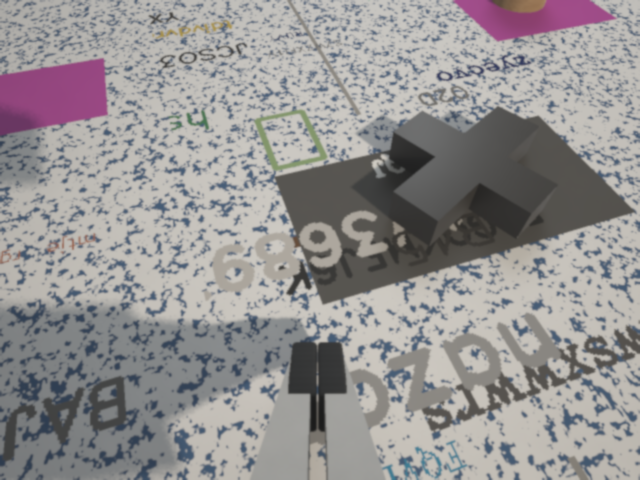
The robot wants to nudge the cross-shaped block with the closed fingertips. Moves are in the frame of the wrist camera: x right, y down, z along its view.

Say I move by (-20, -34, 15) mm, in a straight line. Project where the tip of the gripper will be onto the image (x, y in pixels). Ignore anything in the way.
(258, 247)

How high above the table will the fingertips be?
19 mm

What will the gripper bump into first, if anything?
Nothing
